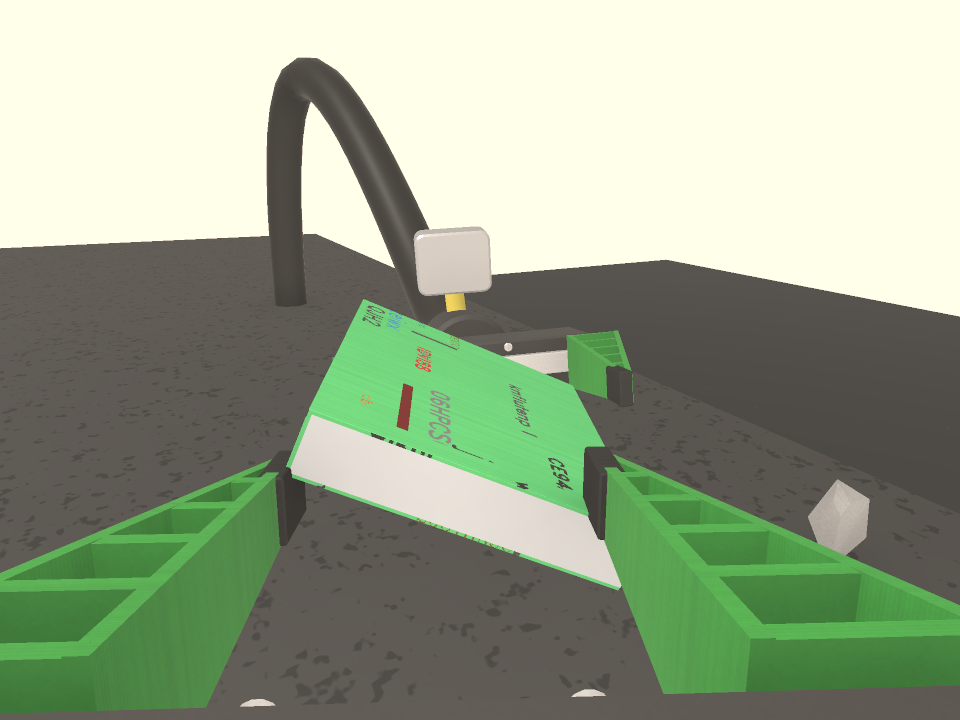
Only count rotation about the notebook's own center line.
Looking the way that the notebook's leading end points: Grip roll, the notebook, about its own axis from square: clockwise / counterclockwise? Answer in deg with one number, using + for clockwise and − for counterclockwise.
24
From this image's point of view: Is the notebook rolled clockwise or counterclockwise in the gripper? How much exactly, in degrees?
clockwise, 24 deg
